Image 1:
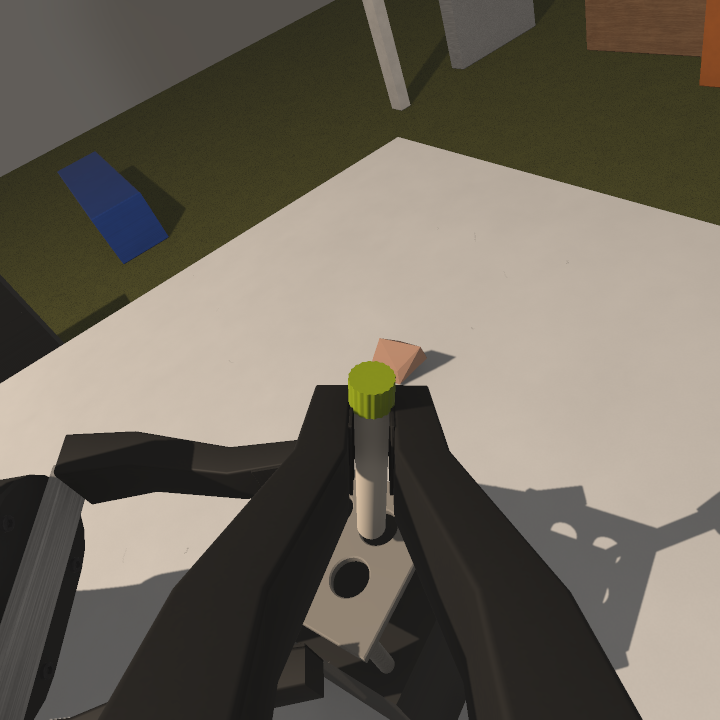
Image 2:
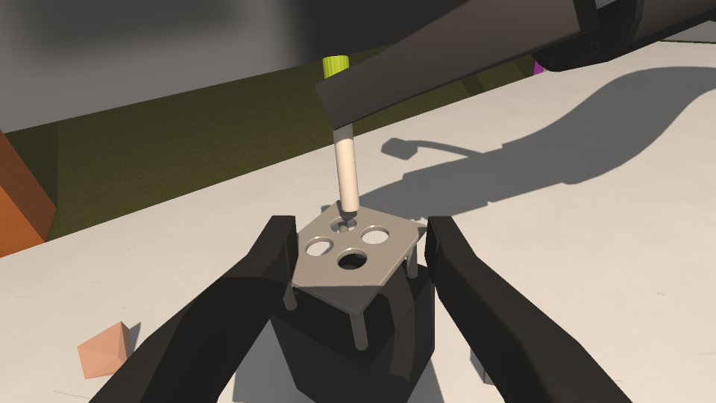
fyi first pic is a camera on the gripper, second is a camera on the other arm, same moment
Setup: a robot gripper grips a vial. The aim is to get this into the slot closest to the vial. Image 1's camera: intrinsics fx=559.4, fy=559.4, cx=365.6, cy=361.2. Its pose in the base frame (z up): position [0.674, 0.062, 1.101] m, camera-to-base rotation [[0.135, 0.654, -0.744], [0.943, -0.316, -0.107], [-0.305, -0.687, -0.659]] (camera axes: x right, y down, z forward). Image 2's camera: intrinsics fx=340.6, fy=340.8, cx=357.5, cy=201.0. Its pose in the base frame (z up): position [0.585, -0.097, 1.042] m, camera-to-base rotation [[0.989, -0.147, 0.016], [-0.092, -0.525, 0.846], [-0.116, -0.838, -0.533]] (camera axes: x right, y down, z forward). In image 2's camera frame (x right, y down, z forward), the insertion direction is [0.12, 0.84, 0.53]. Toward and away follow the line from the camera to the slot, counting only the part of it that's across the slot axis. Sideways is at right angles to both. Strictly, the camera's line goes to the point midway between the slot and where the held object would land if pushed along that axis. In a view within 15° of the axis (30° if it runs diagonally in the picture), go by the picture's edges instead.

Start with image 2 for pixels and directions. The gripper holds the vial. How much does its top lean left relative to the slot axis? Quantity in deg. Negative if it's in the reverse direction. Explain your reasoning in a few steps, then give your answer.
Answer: Bottom at (350, 209)
50 mm back along its center line: (338, 93)
If it were straight, that would be at (333, 97)
The difference has a component of 6.9 px right
At about 2.56 px/mm, that's 6.9 / 2.56 = 2.7 mm
Its top leans asin(2.7 / 50) = 3° that way, so its bottom points left
Answer: -3

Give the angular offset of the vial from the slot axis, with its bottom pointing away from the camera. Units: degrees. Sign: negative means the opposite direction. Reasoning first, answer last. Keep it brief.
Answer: If it were straight, the vial would be seen about 57° from end-on
It's seen about 74° from end-on
Its top leans 74 - 57 = 17° farther from the camera, so its bottom points closer to the camera
Answer: -17

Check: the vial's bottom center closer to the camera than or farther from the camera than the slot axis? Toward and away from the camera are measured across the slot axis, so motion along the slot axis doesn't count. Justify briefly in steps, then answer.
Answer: Image 2: bottom at (350, 209), slot at (343, 223)
Image 1: bottom at (371, 527), slot at (378, 526)
Let g be the gap along the axis, d the offset away from image 2's camera, and s the offset to the right in image 2
s ≈ 4.4 mm
In image 2 it looks 5.8 mm out along the axis: 0.81 g + 0.58 d - 0.01 s = 5.8
In image 1 it looks -2.0 mm across the axis (right is positive): 0.96 d - 0.28 s = -2.0
Solving: g = 7.8 mm, d = -0.8 mm
Answer: closer
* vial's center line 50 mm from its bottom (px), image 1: (371, 417)
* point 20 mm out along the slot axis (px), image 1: (358, 492)
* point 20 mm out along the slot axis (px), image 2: (336, 186)
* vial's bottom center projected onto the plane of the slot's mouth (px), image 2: (352, 223)
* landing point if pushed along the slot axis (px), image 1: (378, 540)

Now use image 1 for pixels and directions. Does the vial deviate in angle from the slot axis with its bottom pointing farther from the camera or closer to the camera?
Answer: farther

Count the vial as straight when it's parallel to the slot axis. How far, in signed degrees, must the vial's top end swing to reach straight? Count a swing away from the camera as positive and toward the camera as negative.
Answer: +8°
